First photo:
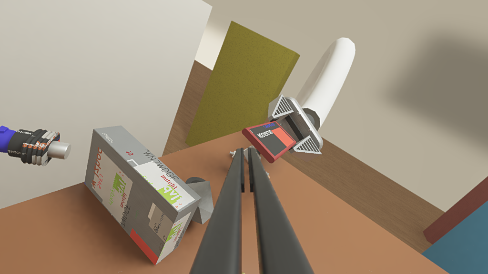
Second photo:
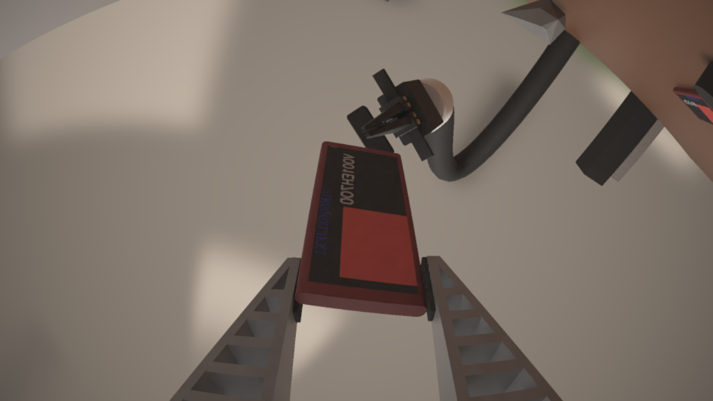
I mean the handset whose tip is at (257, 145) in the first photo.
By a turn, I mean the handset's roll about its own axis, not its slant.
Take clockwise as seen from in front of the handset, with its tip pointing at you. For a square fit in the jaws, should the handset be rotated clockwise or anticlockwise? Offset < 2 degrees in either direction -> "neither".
clockwise
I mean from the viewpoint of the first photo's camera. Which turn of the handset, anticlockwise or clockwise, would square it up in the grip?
clockwise
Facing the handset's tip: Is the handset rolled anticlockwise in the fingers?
yes
